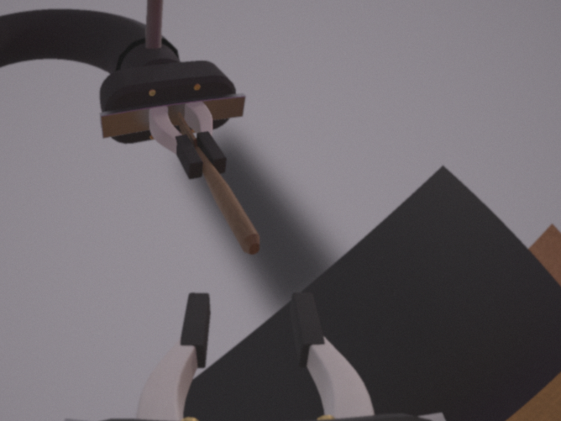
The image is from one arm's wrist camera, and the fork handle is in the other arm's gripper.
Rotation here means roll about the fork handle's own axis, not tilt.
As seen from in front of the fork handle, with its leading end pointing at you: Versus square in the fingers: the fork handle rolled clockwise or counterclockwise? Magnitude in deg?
Counterclockwise, 9°
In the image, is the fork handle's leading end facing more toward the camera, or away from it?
Toward
